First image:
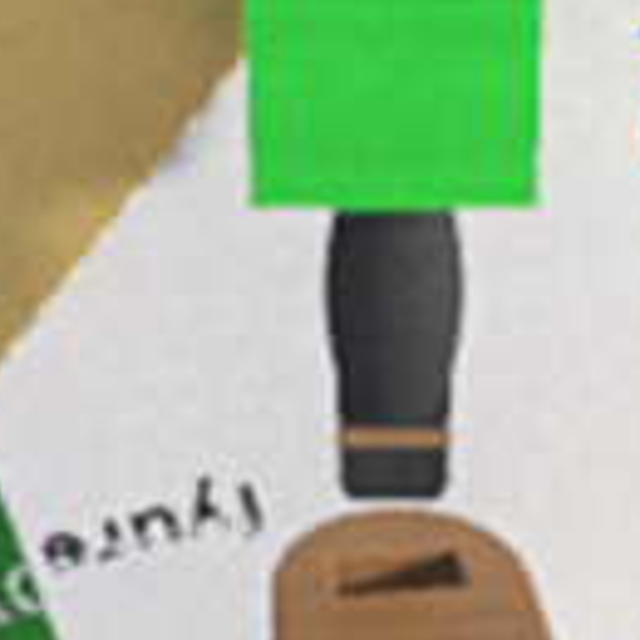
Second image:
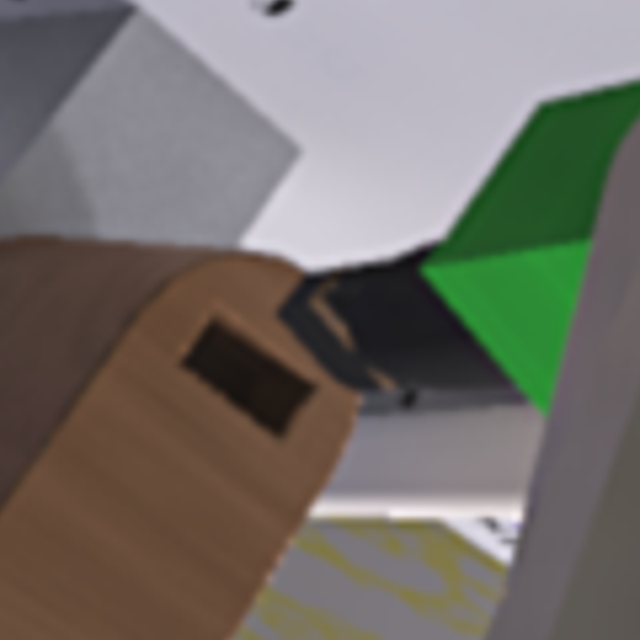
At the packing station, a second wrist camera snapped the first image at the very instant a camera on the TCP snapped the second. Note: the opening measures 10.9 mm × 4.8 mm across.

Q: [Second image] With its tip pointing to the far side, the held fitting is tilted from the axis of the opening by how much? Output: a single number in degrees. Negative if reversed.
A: -4
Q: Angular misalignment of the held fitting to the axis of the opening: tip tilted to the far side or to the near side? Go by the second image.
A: near side
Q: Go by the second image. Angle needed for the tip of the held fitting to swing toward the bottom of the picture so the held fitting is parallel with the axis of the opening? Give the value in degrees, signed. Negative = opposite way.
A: -9
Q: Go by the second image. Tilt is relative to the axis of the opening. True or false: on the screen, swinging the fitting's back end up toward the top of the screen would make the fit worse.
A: True
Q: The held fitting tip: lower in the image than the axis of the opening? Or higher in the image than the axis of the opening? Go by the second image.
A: higher
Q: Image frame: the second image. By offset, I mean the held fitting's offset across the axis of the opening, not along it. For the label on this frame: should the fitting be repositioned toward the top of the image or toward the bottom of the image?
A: Bottom
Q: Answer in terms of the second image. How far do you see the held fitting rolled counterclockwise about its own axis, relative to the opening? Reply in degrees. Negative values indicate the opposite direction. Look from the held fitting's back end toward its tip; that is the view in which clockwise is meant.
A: -9
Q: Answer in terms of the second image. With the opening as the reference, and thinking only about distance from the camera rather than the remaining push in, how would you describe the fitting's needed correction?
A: Closer to the camera
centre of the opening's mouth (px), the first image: (396, 570)
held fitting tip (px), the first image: (393, 495)
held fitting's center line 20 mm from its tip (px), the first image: (393, 273)
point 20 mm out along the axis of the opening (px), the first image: (406, 370)
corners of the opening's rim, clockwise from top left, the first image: (328, 556), (454, 547), (465, 584), (336, 593)
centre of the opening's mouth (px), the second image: (250, 373)
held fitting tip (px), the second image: (315, 335)
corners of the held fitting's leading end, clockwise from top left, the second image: (295, 287), (354, 355), (334, 382), (274, 314)
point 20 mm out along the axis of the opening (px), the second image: (399, 396)
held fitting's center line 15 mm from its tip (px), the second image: (445, 316)
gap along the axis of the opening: 4.8 mm
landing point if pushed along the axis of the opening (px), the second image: (281, 331)
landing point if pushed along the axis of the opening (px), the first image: (391, 540)
